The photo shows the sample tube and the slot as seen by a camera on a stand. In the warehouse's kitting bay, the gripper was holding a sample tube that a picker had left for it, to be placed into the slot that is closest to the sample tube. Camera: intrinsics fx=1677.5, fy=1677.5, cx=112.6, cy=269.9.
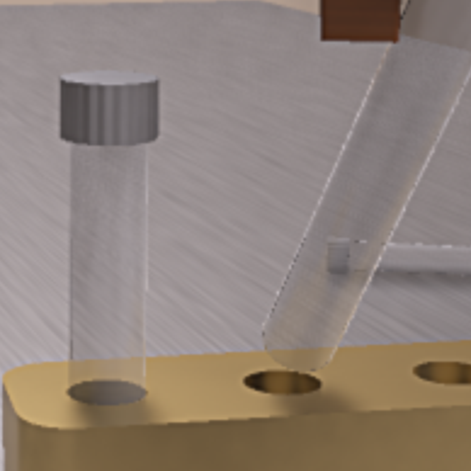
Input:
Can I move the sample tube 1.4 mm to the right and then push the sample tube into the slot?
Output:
Not yet. That move goes the wrong way. Tilt the sample tube's upper end 18 degrees to the left and 24 degrees further from the camera, pivoting on its lower end. Move the sample tube 1.4 mm to the left. Then guide it straight in.
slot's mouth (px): (282, 382)
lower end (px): (294, 348)
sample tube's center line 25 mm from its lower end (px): (363, 200)
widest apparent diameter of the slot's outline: 79 px
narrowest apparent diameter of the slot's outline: 25 px
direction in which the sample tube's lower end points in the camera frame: [-0.26, 0.74, 0.62]
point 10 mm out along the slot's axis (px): (285, 308)
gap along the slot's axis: 4.8 mm
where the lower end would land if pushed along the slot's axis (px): (293, 383)
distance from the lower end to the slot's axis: 1.4 mm
